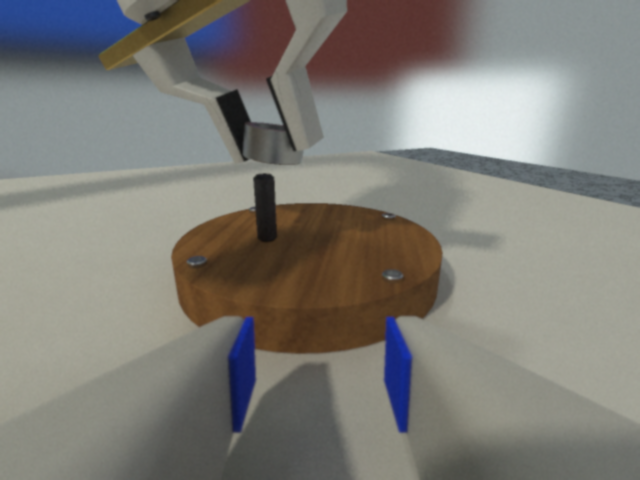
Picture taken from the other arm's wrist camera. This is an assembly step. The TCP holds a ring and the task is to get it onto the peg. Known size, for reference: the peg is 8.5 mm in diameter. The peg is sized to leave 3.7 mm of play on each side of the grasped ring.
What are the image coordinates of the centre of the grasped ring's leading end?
[272, 158]
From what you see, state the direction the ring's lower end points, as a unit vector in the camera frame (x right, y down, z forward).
[-0.14, 0.91, 0.38]
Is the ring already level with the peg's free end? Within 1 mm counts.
no
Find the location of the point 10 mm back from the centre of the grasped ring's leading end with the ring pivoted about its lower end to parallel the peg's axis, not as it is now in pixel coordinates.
[271, 130]
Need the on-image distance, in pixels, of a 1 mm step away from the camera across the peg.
0.5
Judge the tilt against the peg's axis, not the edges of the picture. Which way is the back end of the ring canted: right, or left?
It's canted right.
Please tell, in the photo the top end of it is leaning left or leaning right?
right
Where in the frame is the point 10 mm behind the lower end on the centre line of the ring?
[275, 131]
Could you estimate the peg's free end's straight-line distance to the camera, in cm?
14.6 cm
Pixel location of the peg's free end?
[263, 174]
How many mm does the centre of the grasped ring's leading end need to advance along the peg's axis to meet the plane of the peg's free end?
7 mm
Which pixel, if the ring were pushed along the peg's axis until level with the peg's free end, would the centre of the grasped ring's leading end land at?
[273, 176]
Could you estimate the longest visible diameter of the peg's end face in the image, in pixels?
16 px
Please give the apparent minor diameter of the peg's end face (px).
3 px
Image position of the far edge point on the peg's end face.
[263, 173]
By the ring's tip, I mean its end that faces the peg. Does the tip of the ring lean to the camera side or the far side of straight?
It leans to the far side, by 2°.
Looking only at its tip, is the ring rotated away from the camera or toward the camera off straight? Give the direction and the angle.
Away from the camera, 2°
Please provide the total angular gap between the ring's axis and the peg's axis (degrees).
8 degrees
